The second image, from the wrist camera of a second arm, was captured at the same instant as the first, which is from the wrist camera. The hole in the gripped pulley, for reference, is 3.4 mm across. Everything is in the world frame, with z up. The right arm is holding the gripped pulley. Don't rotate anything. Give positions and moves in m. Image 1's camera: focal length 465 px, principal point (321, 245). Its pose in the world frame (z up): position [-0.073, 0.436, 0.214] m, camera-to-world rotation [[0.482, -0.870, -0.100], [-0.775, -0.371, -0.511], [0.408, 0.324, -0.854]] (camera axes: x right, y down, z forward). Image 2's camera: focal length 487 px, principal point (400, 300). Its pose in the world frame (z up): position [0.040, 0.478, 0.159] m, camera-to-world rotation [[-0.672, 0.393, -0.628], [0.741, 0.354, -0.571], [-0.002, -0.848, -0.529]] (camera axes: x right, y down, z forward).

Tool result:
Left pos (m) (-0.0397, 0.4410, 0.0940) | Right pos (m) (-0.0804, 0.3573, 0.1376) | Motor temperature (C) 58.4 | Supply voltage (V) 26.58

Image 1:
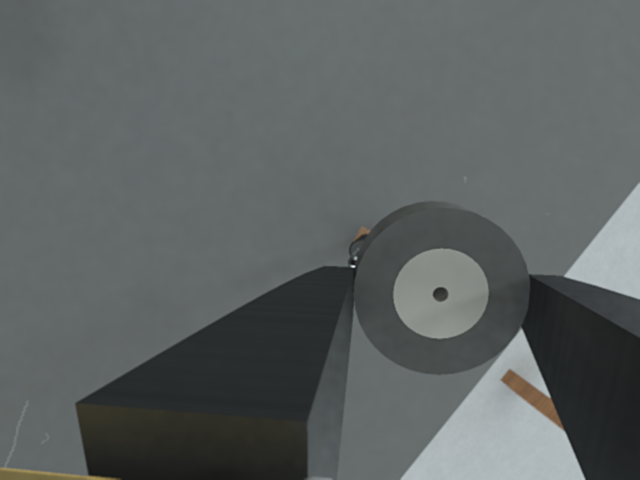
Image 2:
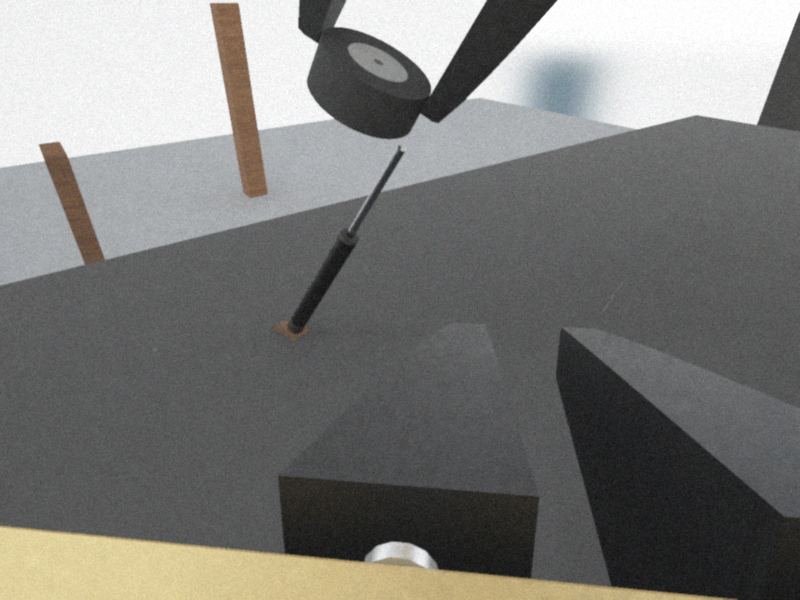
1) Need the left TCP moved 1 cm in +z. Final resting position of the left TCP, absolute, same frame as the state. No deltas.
(-0.0397, 0.4410, 0.1040)
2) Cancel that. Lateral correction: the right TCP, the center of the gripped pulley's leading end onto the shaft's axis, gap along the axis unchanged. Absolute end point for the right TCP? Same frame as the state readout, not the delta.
(-0.0870, 0.3719, 0.1272)
